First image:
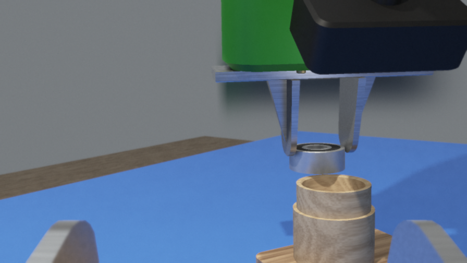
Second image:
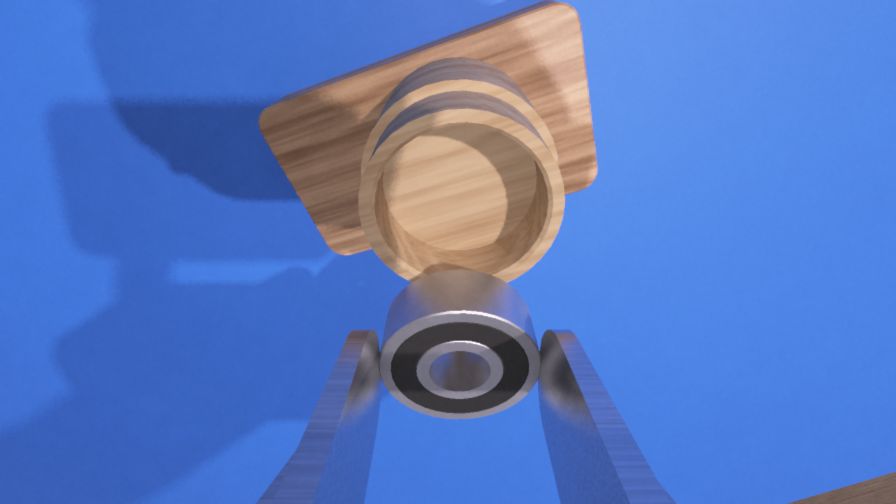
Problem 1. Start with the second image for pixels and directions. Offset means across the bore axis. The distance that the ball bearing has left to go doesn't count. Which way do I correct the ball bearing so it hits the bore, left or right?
right
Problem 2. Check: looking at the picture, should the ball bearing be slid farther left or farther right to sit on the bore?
Farther right
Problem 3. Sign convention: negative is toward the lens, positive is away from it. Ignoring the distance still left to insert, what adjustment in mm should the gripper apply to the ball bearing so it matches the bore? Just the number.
-28
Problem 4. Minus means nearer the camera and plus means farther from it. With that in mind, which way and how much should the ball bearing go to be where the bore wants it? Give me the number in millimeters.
-28 mm
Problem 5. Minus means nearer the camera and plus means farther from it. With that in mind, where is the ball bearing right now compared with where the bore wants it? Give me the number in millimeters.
+28 mm
